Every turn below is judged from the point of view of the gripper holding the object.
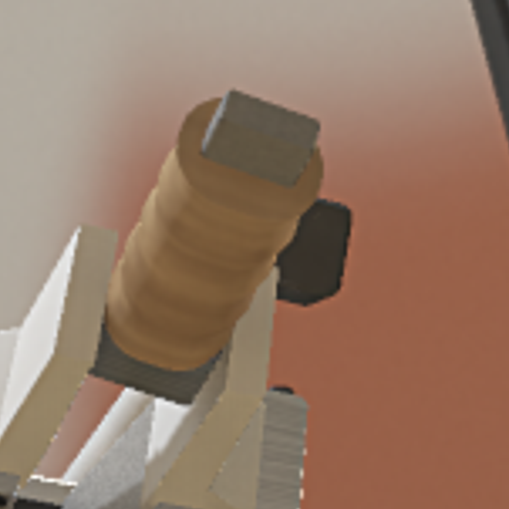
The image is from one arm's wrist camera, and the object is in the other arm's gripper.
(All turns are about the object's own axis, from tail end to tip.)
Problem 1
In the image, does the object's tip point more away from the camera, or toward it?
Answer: toward

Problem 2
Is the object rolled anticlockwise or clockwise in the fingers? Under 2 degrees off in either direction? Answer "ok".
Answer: anticlockwise
